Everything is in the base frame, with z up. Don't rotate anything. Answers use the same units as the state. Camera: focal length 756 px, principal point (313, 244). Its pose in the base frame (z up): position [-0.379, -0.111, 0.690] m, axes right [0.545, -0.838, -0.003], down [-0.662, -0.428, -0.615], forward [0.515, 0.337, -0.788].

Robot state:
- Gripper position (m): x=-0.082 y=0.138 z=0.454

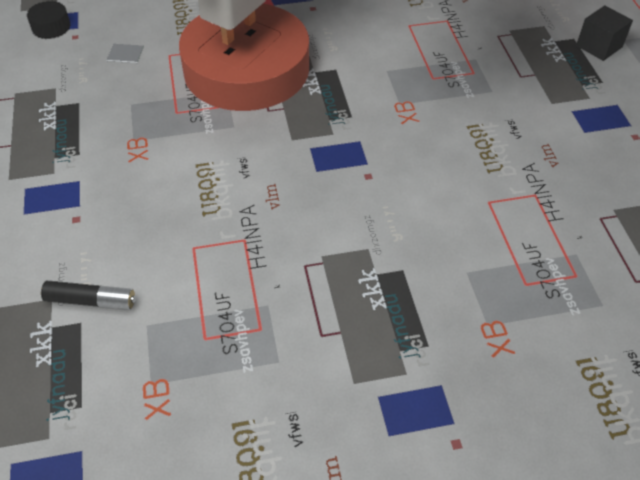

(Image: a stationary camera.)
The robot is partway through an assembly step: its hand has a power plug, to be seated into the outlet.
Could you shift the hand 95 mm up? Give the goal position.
x=-0.082 y=0.138 z=0.549
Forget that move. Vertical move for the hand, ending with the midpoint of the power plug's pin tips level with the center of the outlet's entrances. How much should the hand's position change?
x=0.000 y=0.000 z=-0.008
